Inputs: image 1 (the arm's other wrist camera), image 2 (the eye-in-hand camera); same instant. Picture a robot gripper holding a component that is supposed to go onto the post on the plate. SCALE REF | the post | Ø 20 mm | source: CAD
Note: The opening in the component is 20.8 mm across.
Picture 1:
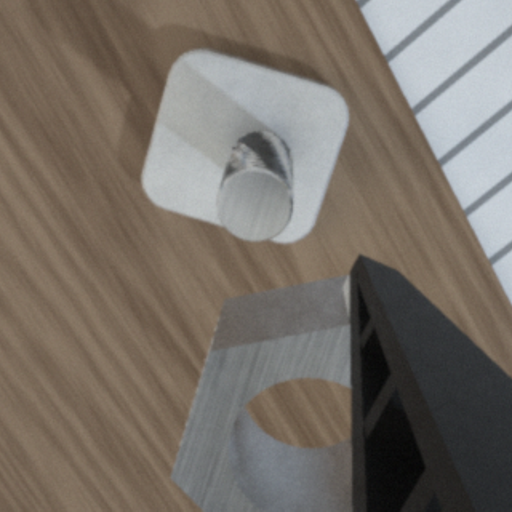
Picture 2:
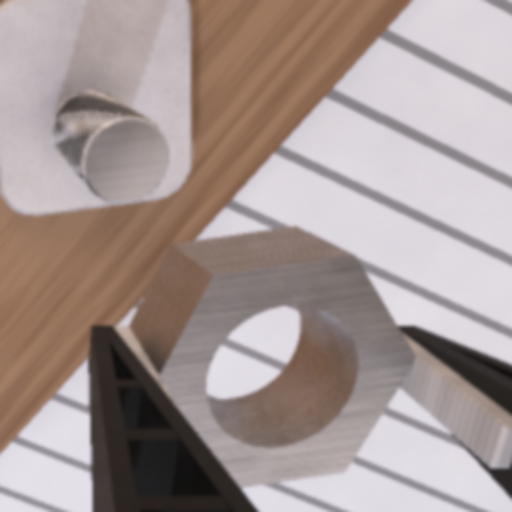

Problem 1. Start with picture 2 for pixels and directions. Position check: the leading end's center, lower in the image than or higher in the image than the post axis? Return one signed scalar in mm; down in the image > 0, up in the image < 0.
+12
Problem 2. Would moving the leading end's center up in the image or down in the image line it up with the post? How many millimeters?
Up, 12 mm
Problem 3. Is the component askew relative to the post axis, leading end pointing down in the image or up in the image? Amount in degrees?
Down, 3°
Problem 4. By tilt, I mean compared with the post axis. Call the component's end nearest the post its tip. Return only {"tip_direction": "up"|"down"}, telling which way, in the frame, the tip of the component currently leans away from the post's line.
{"tip_direction": "down"}
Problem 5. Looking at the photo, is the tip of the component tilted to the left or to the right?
To the left.
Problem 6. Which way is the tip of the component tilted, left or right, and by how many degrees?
Left, 3 degrees
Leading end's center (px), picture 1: x=308, y=385
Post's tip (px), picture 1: x=254, y=206
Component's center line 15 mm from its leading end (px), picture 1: x=309, y=444
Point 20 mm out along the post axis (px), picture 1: x=250, y=235
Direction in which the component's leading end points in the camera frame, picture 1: [0.07, -0.15, 0.99]
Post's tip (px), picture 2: x=126, y=161
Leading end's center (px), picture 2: x=232, y=336
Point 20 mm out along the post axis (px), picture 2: x=149, y=182
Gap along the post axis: 71 mm
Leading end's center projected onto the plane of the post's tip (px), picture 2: x=125, y=215
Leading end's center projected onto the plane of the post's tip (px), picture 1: x=300, y=222
